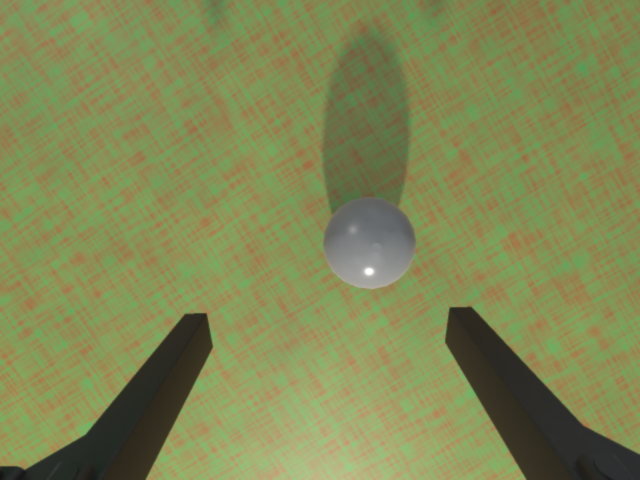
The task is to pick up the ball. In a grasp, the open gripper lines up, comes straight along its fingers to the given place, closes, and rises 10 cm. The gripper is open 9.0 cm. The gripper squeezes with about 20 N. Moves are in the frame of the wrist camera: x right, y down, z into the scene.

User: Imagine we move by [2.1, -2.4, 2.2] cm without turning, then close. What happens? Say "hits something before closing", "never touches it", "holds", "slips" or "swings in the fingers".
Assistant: slips
